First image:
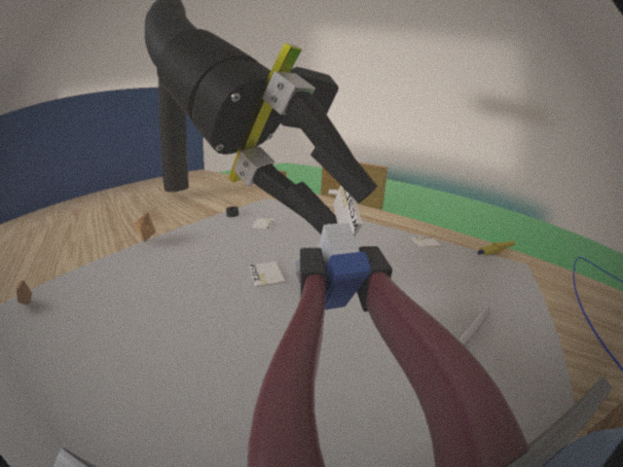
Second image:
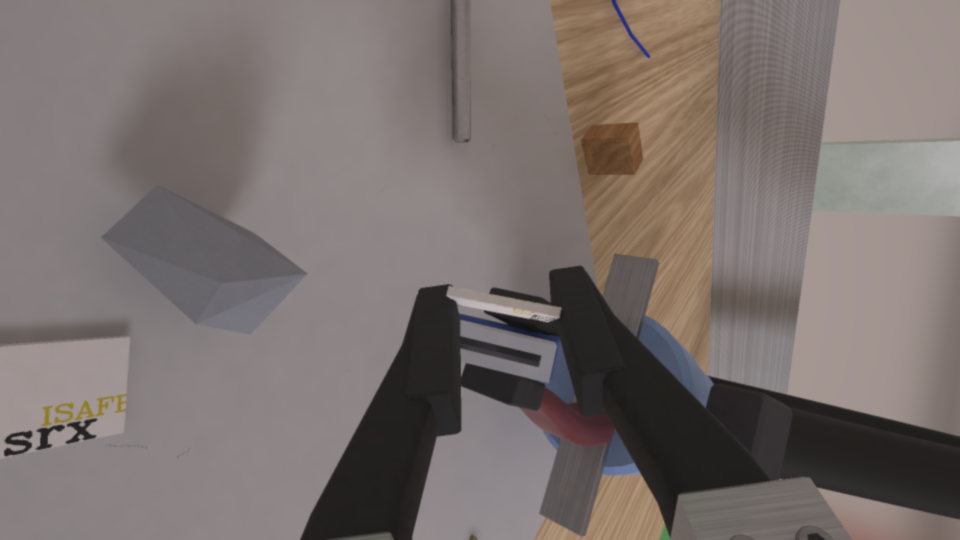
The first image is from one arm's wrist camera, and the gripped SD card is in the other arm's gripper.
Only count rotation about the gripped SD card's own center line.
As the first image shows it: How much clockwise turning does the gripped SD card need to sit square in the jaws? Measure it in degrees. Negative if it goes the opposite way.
+18.9
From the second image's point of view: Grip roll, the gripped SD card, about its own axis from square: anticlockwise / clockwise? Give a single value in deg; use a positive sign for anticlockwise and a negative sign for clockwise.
-18.9
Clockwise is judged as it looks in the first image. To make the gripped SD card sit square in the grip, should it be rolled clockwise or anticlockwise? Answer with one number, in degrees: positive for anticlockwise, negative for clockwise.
-18.9
